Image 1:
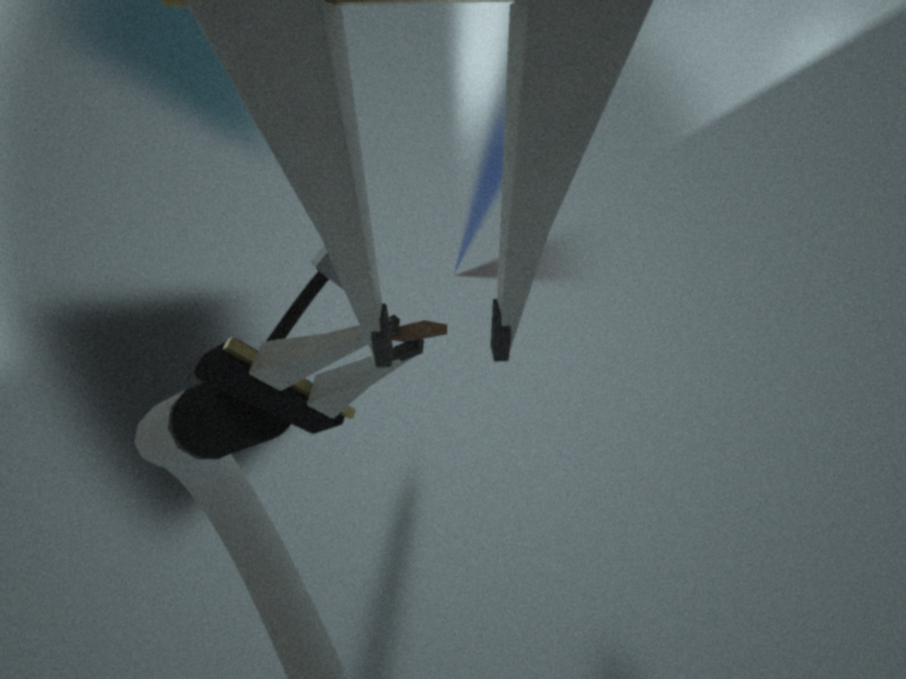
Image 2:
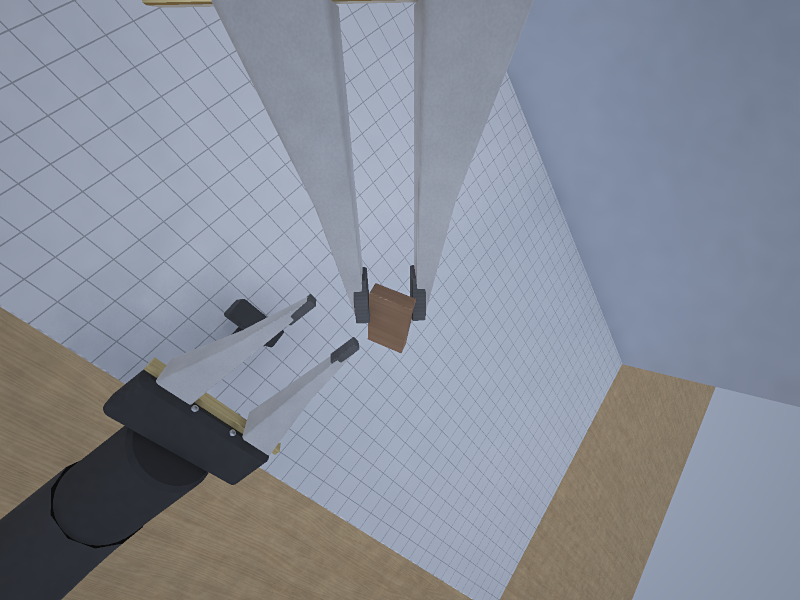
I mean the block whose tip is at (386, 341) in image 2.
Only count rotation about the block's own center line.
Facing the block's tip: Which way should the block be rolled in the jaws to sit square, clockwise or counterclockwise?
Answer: Clockwise
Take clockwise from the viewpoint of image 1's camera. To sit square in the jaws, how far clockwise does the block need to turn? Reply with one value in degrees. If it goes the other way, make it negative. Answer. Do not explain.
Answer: 25.9
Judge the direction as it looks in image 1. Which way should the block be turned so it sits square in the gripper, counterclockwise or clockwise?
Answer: Clockwise
